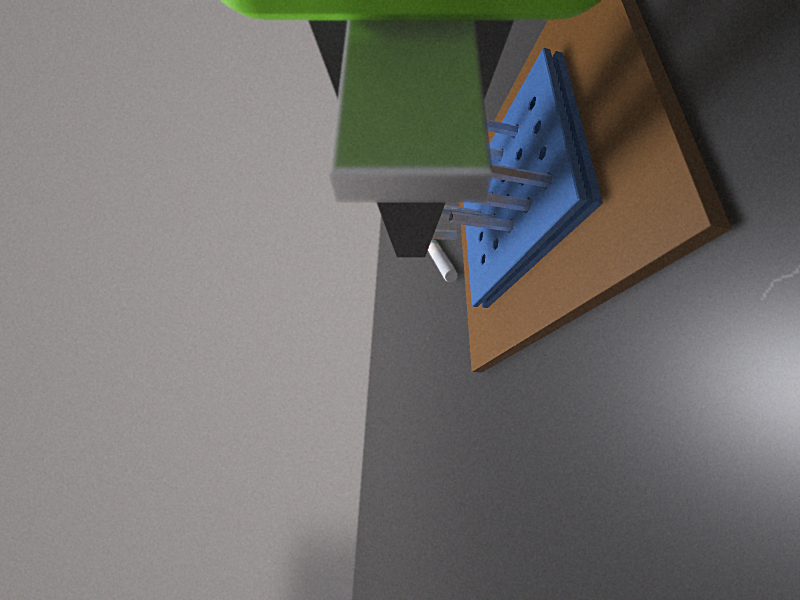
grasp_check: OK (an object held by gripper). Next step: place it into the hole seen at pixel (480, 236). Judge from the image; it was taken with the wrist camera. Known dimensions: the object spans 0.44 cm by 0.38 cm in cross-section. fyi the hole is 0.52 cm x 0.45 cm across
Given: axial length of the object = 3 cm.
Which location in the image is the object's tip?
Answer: (457, 235)

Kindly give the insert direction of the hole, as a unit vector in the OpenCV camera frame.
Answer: [0.97, 0.09, 0.22]

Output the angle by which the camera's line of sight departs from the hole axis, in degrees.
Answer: 68

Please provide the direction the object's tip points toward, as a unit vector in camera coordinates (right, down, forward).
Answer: [0.99, 0.02, 0.11]

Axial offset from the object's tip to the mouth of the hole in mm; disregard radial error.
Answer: 13.3 mm

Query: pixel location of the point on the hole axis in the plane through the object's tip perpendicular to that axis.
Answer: (453, 232)

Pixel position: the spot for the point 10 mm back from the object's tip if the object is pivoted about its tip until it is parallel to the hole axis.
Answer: (435, 232)

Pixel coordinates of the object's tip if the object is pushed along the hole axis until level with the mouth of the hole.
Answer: (484, 238)

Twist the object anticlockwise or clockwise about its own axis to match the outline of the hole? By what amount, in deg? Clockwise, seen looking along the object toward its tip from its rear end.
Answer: Can't tell exactly from this view: somewhere between 22 degrees clockwise and 25 degrees anticlockwise. A closer look or another angle would help.

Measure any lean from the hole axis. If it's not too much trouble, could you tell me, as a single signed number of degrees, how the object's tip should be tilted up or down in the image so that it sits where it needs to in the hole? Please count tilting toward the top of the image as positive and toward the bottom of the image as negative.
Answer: -5°

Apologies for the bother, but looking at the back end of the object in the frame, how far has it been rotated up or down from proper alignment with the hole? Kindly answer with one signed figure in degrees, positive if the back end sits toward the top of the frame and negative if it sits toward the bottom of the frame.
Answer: -5°

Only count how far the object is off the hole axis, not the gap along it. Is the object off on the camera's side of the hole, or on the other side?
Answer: the camera's side

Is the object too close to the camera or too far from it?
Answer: Too close
